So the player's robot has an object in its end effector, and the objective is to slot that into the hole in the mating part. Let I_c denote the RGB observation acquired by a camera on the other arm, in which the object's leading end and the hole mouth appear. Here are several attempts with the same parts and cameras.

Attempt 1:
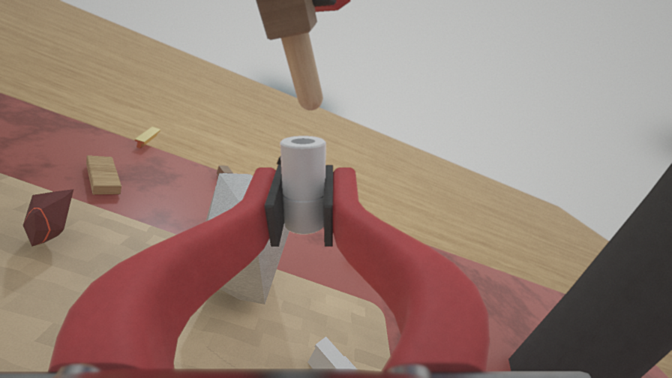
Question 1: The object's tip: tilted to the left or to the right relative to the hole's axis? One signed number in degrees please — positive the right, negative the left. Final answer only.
13
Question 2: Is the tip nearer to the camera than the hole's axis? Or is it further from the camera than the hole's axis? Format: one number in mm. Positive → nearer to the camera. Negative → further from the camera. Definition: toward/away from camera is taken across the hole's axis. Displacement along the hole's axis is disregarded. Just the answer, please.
2.4
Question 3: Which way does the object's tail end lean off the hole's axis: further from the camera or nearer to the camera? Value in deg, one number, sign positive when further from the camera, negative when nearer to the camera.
-12
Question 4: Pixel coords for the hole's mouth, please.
[303, 141]

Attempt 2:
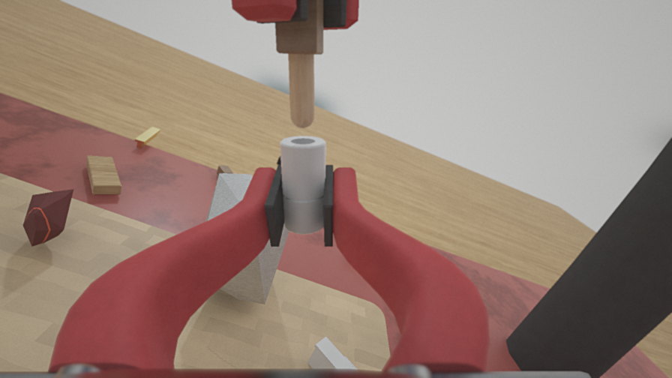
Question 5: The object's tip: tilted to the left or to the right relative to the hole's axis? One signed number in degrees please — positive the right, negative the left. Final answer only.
0
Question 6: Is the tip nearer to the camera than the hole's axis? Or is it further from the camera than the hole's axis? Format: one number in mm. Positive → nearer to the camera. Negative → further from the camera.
0.0
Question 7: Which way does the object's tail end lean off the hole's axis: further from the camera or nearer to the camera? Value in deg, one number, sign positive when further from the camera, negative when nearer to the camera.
0
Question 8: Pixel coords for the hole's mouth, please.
[303, 141]

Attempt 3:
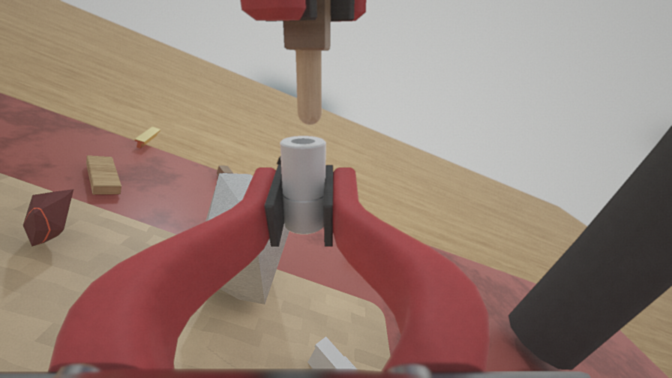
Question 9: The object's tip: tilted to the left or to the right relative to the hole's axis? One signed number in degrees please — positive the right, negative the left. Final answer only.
0
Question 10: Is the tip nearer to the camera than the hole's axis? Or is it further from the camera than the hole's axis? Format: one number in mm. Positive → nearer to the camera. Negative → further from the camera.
0.0
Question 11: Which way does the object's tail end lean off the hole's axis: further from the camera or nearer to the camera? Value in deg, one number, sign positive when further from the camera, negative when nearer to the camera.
0
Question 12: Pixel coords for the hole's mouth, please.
[303, 141]

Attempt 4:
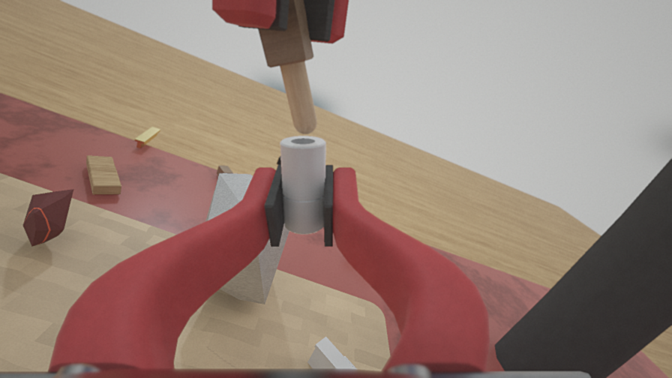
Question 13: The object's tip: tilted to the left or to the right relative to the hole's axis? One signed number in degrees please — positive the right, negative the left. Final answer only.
11
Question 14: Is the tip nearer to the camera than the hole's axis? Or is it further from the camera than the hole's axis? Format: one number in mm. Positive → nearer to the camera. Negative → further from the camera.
-0.7
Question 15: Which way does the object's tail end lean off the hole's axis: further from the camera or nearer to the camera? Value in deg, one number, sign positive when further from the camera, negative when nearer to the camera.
-1
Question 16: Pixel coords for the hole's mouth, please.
[303, 141]

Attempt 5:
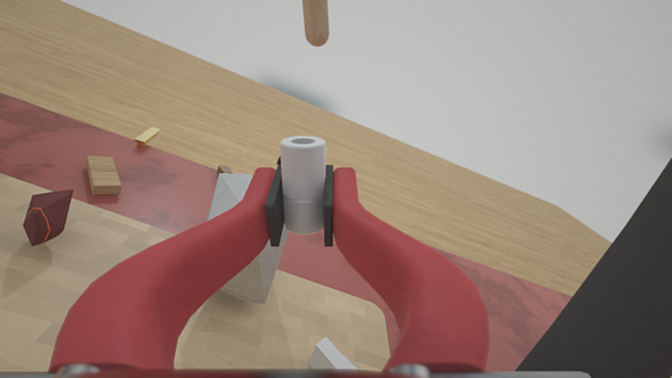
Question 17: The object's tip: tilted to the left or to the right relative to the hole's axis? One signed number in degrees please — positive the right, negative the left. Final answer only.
4
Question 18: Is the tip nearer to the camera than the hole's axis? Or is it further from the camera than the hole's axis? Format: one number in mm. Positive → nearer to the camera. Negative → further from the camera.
-6.9
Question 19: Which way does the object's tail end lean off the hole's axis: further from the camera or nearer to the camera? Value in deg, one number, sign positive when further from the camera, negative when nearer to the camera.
-1
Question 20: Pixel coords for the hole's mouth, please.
[303, 141]

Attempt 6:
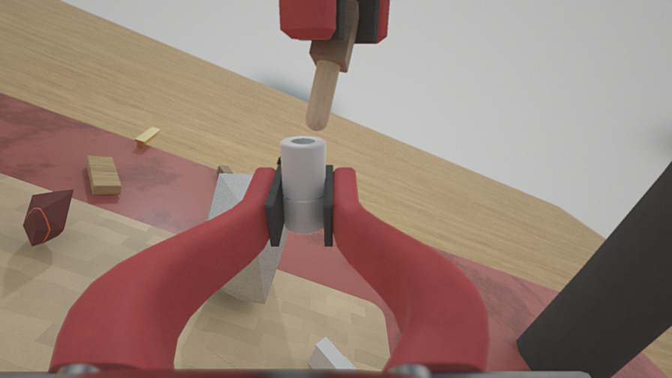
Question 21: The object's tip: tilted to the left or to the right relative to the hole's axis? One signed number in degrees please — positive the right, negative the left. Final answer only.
-13
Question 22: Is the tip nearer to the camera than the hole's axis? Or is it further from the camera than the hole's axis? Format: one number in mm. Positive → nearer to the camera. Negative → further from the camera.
-1.5
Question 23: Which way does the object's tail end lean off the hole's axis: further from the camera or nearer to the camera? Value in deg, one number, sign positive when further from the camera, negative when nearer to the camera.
17
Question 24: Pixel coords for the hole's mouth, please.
[303, 141]

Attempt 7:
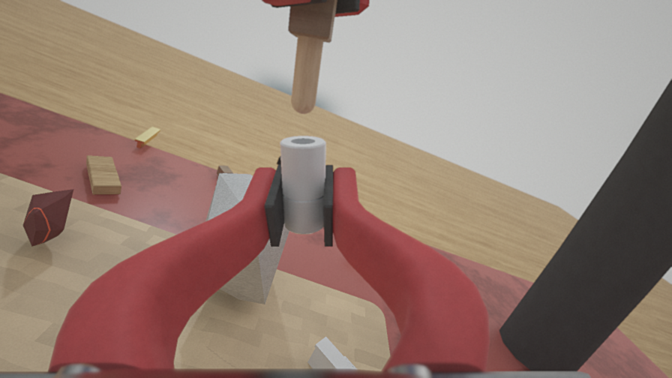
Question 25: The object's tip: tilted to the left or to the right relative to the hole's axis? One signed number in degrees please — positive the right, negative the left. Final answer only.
-8
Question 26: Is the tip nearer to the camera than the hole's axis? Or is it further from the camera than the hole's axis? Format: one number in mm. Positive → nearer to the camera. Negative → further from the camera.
0.0
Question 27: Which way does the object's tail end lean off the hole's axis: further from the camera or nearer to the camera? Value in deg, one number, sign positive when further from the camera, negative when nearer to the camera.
1
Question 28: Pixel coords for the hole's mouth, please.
[303, 141]

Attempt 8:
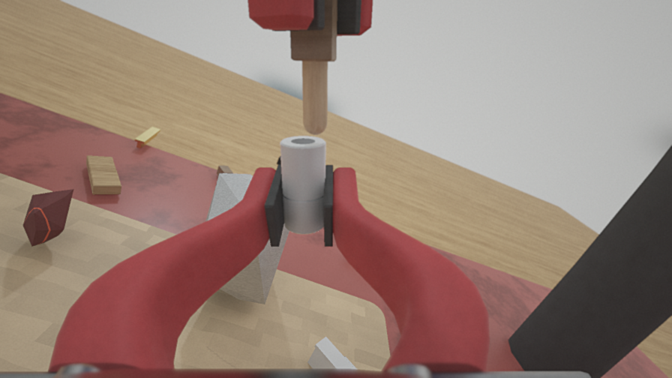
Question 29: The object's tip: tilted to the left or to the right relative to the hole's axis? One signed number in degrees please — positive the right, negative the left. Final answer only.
0
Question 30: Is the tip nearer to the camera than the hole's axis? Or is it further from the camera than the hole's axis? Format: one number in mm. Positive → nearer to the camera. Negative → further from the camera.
1.2
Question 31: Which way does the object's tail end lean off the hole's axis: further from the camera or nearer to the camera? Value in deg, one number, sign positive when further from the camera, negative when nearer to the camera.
1
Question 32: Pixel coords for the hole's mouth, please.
[303, 141]
